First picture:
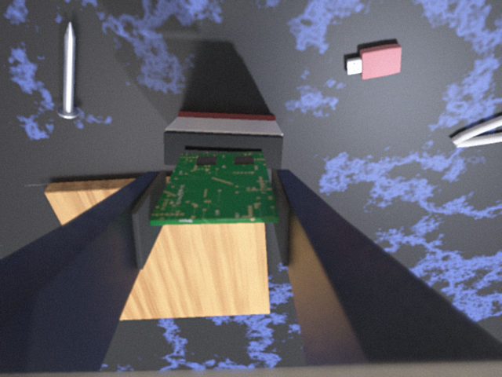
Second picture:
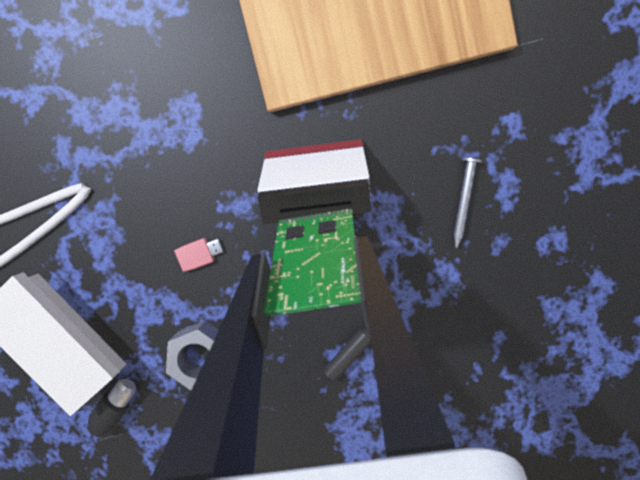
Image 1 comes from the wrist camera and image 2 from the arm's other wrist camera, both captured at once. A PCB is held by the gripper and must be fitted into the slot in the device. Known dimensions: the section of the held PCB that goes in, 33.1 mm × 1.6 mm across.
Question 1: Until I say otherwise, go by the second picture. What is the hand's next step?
Roll the PCB 3° clockwise, as seen from its rear end. Then slide it straight in.
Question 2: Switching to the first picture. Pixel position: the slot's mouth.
(223, 149)
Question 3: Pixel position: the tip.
(222, 153)
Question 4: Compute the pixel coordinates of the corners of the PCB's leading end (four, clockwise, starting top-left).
(182, 152), (262, 151), (262, 155), (182, 156)
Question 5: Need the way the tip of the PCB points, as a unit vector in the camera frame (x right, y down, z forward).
[-0.04, -0.34, 0.94]
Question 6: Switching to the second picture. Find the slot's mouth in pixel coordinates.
(315, 207)
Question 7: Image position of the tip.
(315, 216)
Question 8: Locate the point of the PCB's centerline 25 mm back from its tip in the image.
(314, 244)
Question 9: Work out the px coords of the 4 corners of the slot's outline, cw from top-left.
(279, 209), (351, 200), (351, 204), (280, 213)
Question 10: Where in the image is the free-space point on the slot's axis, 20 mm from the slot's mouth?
(315, 228)
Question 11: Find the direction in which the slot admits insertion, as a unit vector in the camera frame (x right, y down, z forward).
[-0.01, -0.52, 0.85]
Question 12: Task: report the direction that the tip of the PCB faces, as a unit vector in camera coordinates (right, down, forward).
[0.01, -0.50, 0.87]
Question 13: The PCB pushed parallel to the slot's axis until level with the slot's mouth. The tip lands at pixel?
(315, 207)
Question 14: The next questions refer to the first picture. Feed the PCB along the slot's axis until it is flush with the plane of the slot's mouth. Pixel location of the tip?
(223, 149)
